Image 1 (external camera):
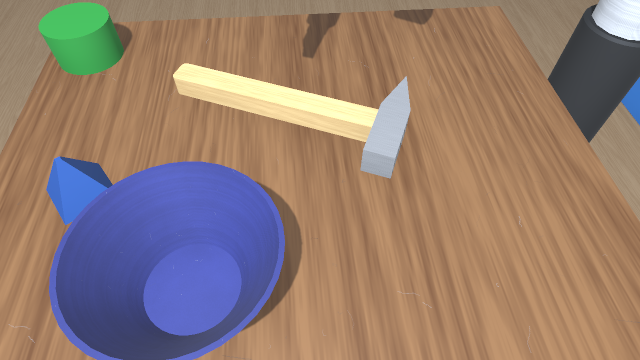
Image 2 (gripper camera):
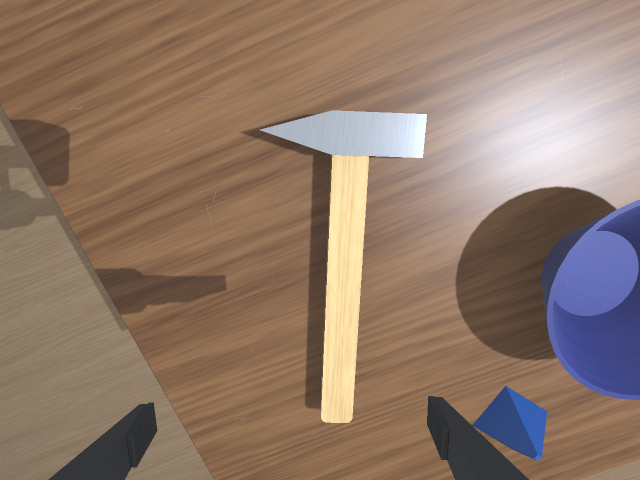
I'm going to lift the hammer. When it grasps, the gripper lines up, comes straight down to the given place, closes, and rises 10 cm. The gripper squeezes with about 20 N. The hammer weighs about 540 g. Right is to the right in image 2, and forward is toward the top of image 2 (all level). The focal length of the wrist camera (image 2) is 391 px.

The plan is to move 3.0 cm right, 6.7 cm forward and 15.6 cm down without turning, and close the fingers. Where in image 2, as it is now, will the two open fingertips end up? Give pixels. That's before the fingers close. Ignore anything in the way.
[279, 183] and [413, 181]

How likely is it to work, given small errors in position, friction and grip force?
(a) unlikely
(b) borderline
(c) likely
c

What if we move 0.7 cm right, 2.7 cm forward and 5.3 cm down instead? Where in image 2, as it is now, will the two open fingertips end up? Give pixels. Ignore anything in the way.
[210, 288] and [413, 284]

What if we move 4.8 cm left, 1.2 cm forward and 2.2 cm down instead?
[52, 354] and [292, 348]

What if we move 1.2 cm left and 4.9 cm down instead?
[170, 347] and [372, 342]
